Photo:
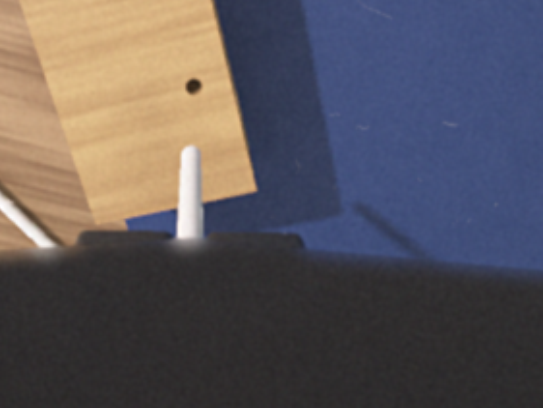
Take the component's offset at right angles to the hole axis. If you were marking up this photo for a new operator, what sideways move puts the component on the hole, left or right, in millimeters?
Left, 1 mm

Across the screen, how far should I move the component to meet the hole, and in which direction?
1 mm to the left

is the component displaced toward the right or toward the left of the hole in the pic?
toward the right

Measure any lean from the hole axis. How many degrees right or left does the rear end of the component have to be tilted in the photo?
2° left.

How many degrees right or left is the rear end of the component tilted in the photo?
2° right.

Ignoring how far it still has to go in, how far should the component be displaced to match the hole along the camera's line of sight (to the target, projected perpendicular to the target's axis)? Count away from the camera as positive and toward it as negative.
-9 mm

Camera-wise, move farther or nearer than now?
Nearer

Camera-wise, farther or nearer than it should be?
Farther

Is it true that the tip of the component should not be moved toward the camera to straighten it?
Yes

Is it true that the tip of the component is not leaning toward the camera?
No
